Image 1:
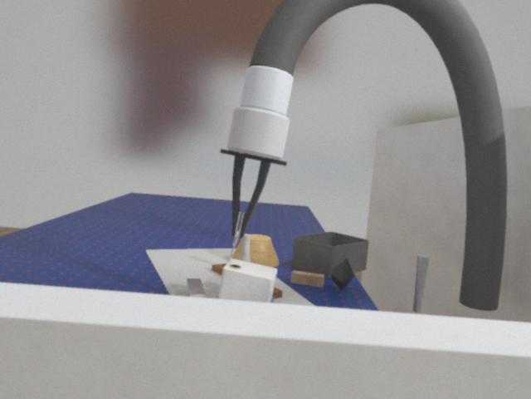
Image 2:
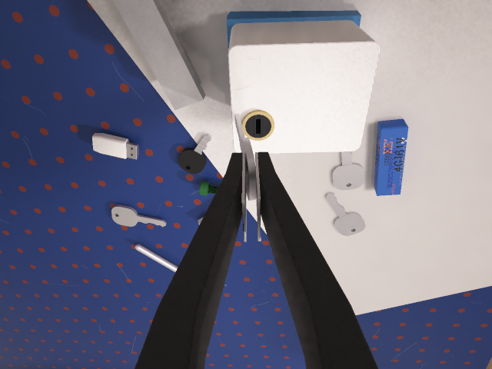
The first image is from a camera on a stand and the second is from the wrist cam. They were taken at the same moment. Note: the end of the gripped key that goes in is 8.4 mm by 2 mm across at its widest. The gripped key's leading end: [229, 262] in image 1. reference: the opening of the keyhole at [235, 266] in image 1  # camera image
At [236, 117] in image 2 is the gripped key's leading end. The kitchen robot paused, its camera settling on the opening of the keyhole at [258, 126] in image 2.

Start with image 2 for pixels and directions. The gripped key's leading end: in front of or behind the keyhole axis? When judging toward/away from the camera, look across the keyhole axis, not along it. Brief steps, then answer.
Image 2: tip at [236, 117], keyhole at [258, 126]
Image 1: tip at [229, 262], keyhole at [235, 266]
Let g be the gap along the axis, d the offset away from image 2's camera, and s the offset to the right in image 2
s ≈ -11.8 mm
In image 2 it looks -5.9 mm out along the axis: 0.46 g + 0.88 d + 0.06 s = -5.9
In image 1 it looks 4.1 mm out along the axis: 0.96 g - 0.28 d - 0.05 s = 4.1
Solving: g = 1.7 mm, d = -6.8 mm
=> in front
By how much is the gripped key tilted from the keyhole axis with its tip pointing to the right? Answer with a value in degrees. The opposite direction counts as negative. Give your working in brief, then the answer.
Tip at [236, 117]
50 mm back along its center line: [251, 181]
If it were straight, that would be at [234, 170]
The difference has a component of 16.7 px to the right
At about 2.34 px/mm, that's 16.7 / 2.34 = 7.1 mm
Its tail end leans asin(7.1 / 50) = 8° that way, so its tip points to the left
=> -8
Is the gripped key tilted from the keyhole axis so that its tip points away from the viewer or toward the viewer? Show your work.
Tip at [236, 117]
50 mm back along its center line: [251, 181]
If it were straight, that would be at [234, 170]
The difference has a component of 13.2 px away from the viewer
At about 1.9 px/mm, that's 13.2 / 1.9 = 6.9 mm
Its tail end leans asin(6.9 / 50) = 8° that way, so its tip points toward the viewer
=> toward
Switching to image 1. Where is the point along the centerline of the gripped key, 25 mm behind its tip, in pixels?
[233, 247]
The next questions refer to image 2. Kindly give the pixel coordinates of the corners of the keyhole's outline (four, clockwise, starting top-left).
[256, 119], [260, 119], [260, 133], [256, 133]
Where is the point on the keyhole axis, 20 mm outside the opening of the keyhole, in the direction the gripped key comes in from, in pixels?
[259, 145]
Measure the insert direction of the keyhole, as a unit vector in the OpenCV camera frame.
[0.00, -0.60, 0.80]
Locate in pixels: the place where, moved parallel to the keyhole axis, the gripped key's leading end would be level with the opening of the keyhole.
[236, 115]
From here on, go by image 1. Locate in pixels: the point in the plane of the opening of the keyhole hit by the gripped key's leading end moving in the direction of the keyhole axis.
[228, 263]
